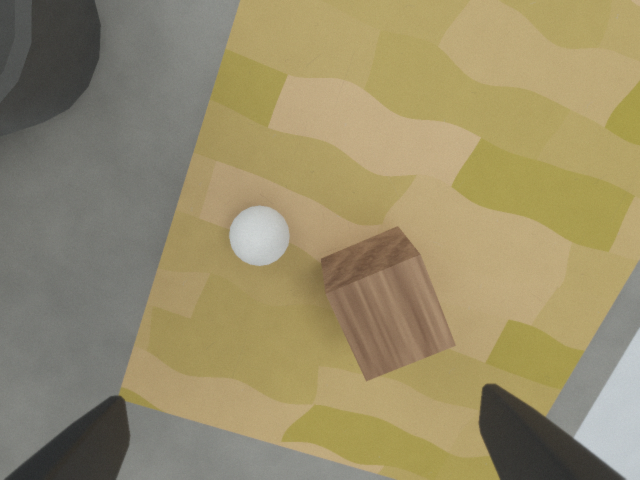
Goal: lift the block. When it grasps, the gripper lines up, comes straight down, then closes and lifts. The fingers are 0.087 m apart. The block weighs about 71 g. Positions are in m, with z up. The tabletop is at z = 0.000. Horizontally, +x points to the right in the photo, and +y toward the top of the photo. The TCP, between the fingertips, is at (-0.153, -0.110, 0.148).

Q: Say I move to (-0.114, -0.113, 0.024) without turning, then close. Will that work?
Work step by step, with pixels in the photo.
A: Open fingertips: (295, 260) and (465, 256)
Their height above the table: 0.024 m
Way in: clear.
The fingers overlap it by 0.026 m from their tips.
Width at the pads: 0.050 m
Once gripped, the pads press on it about 10° from head-on.
Weight: about 71 g
Center of mass: (383, 298), 0.022 m horizontally from the middle of where it's gripped
The pads can hold that.
Answer: Yes.
